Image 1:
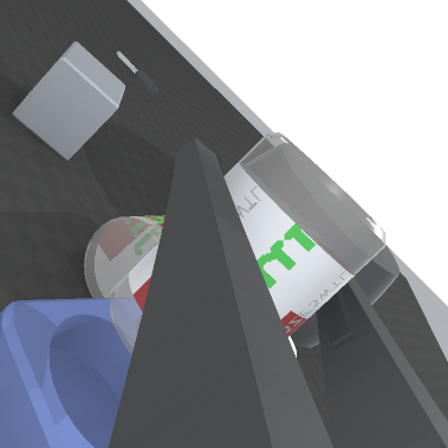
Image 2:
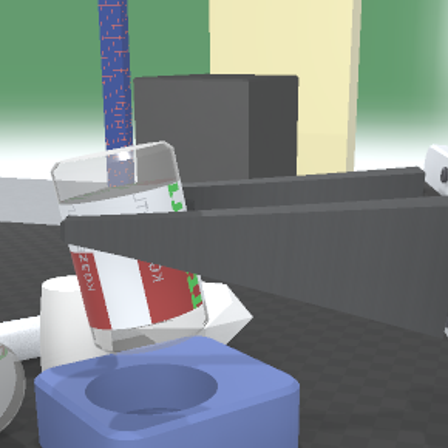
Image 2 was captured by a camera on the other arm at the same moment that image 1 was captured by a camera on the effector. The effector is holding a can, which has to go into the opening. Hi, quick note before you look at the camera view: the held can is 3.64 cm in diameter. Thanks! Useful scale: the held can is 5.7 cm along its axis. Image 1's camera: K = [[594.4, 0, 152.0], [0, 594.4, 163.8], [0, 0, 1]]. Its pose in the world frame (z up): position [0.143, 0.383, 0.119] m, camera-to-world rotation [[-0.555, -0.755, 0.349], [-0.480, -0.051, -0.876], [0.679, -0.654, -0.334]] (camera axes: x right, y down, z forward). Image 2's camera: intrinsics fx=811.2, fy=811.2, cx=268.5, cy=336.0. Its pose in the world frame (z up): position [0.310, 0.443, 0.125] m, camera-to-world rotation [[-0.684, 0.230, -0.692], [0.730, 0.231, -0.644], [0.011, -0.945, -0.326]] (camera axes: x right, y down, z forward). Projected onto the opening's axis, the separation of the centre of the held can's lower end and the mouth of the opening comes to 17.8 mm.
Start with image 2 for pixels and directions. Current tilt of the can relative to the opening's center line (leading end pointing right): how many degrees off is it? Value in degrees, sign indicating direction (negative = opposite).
10

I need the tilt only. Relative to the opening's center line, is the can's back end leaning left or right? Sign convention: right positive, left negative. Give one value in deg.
-10

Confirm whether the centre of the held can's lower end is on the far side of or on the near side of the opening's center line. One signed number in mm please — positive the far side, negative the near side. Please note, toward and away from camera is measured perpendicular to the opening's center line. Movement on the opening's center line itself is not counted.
-1

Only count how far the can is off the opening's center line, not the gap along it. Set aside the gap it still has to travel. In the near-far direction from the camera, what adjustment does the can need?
Move it farther from the camera.

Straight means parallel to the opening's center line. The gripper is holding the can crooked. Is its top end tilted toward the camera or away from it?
away

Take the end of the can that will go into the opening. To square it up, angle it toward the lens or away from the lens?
Away from the lens
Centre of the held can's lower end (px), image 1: (159, 348)
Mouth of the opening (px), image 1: (115, 385)
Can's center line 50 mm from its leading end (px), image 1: (307, 203)
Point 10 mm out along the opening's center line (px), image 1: (141, 363)
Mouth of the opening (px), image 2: (152, 387)
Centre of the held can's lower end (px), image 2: (153, 336)
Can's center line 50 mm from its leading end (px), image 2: (116, 176)
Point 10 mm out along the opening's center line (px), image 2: (151, 358)
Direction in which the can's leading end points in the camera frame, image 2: [0.18, 0.94, 0.29]
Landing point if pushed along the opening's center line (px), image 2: (155, 388)
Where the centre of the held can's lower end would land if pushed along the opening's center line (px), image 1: (111, 386)
